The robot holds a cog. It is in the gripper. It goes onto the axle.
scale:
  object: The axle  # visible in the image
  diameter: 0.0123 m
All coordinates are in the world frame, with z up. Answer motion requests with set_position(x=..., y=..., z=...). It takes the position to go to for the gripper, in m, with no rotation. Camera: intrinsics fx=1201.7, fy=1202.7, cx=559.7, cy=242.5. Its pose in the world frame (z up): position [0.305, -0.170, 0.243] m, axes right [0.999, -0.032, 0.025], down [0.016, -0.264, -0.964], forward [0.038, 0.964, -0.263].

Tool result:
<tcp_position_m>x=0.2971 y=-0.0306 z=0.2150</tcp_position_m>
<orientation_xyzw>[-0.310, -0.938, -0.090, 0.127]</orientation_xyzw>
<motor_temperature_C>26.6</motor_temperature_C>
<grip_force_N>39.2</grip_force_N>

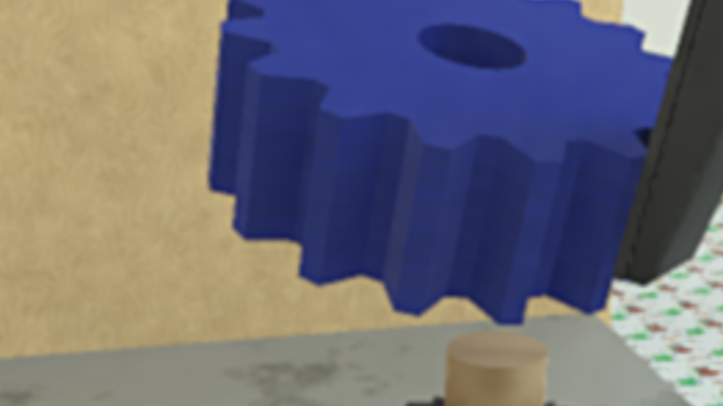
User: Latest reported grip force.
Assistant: 39.2 N
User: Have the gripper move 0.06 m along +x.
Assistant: set_position(x=0.3571, y=-0.0306, z=0.2150)
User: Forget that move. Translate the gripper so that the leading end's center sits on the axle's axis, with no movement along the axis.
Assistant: set_position(x=0.3044, y=-0.0342, z=0.2147)
